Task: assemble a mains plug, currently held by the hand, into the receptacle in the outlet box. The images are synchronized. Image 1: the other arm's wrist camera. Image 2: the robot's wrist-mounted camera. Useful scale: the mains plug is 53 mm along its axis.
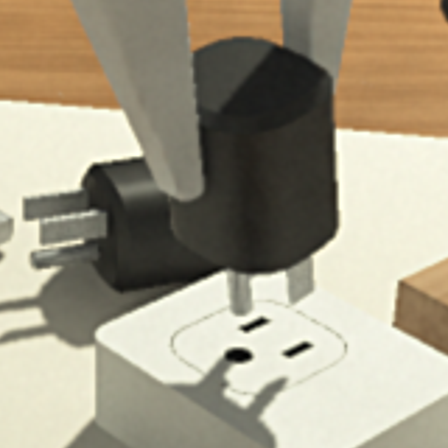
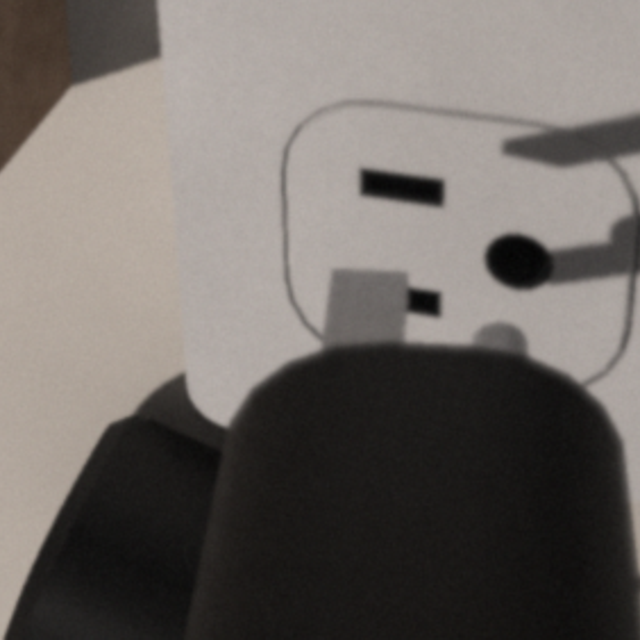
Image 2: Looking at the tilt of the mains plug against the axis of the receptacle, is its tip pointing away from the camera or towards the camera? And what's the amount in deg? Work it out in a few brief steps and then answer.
If it were straight, the mains plug would be seen about 43° from end-on
It's seen about 41° from end-on
Its tail end leans 43 - 41 = 2° towards the camera, so its tip points away from the camera
Final answer: away, 2°
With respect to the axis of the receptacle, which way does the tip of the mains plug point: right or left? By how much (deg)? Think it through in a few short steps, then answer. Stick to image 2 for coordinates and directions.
Tip at x=429, y=337
20 mm back along its center line: x=422, y=524
If it were straight, that would be at x=370, y=519
The difference has a component of 50.2 px right
At about 13.83 px/mm, that's 50.2 / 13.83 = 3.6 mm
Its tail end leans asin(3.6 / 20) = 10° that way, so its tip points left
Final answer: left, 10°
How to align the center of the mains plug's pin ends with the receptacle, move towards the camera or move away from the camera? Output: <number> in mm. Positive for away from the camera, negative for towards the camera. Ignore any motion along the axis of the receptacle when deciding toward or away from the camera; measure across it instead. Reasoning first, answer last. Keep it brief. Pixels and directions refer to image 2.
Image 2: tip at x=429, y=337, receptacle at x=455, y=252
Image 1: tip at x=262, y=297, receptacle at x=258, y=345
Let g be the gap along the axis, d the offset away from image 2's camera, and s the offset to the right in image 2
s ≈ 0.2 mm
In image 2 it looks 7.3 mm out along the axis: 0.63 g + 0.77 d = 7.3
In image 1 it looks 9.9 mm out along the axis: 0.84 g + 0.44 d - 0.31 s = 9.9
Solving: g = 12.1 mm, d = -0.4 mm
Final answer: 0.4
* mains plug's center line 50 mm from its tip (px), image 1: x=244, y=89
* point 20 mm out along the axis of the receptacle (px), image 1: x=264, y=262
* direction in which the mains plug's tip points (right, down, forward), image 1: [0.08, 0.80, 0.60]
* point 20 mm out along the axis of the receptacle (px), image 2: x=405, y=406
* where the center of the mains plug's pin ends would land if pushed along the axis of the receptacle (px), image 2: x=457, y=251
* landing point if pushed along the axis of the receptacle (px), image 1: x=258, y=346
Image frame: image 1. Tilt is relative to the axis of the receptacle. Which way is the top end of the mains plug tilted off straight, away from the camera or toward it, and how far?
Toward the camera, 8 degrees
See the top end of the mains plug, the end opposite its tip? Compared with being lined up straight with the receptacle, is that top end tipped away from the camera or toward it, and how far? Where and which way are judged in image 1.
Toward the camera, 8 degrees.
